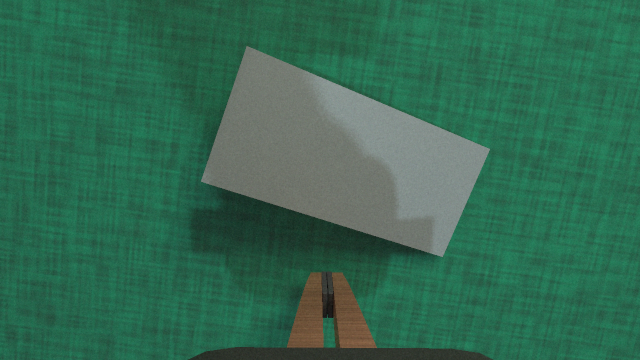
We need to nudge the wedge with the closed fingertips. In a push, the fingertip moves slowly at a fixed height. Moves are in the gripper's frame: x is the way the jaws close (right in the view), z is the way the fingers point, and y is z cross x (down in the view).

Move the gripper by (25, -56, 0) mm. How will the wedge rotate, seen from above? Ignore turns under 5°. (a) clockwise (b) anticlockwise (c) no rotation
b

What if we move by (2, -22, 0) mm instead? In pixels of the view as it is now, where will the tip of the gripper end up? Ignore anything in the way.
(332, 230)
